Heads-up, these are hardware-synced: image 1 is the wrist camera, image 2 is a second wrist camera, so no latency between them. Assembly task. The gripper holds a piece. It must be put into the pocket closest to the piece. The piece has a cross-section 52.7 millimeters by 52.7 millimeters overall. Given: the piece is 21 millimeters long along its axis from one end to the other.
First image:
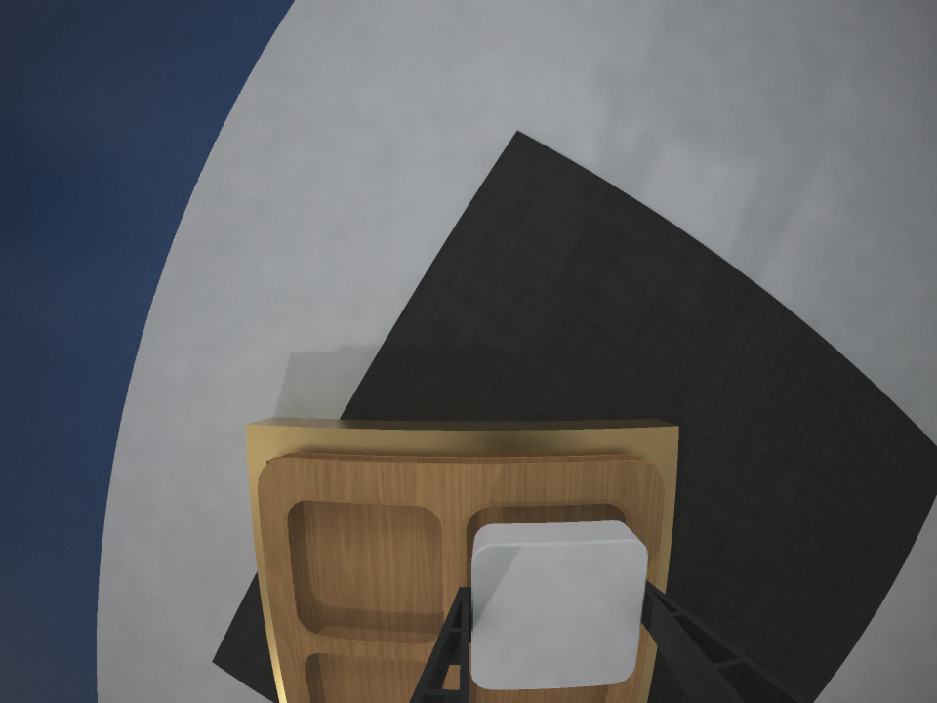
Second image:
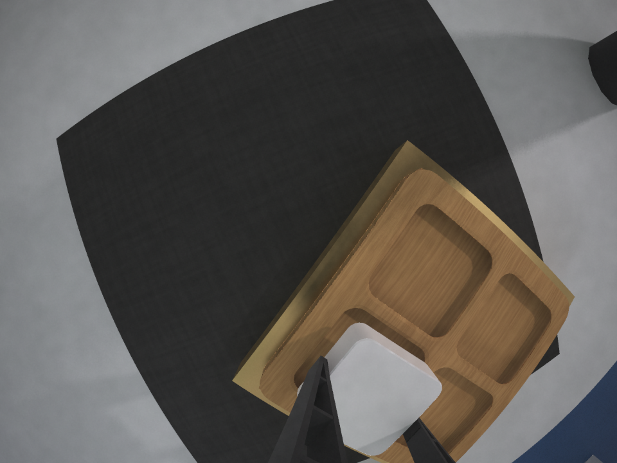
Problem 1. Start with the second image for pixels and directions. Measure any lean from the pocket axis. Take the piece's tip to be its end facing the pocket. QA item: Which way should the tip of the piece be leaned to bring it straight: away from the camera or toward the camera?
The tip should be leaned 2° away from the camera.
